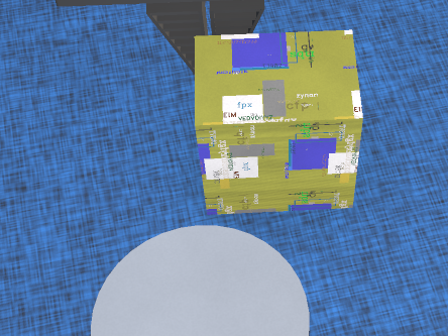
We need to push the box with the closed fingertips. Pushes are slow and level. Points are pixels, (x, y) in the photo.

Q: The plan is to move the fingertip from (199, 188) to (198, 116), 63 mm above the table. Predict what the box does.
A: It slides, and turns clockwise by about 20° (seen from above).
